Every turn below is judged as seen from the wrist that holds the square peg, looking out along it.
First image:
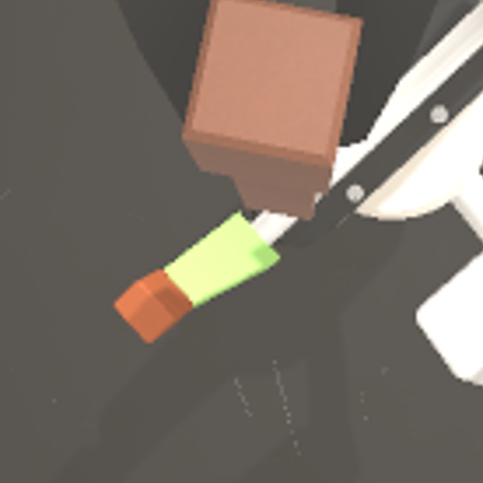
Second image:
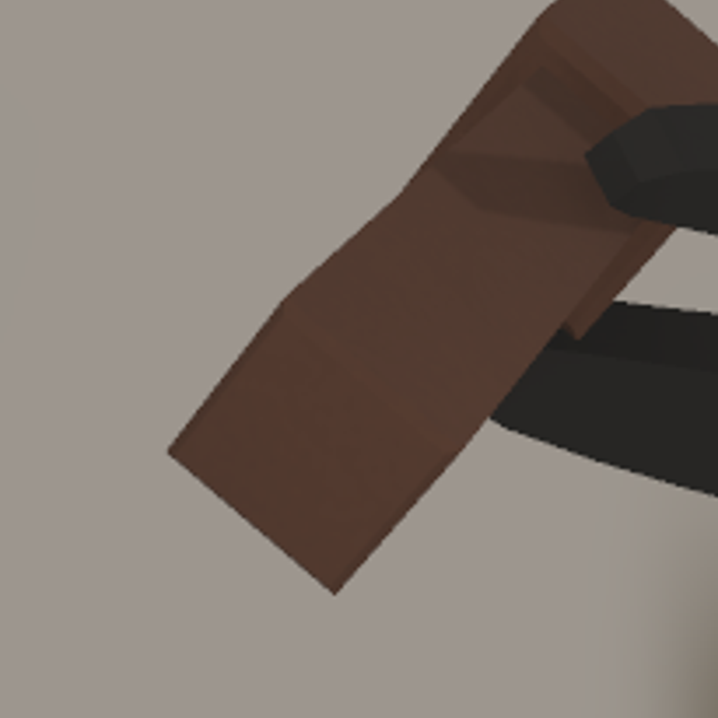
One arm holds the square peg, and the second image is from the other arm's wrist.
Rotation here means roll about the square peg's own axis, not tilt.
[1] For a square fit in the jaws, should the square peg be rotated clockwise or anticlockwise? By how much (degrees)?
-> Anticlockwise, 11°
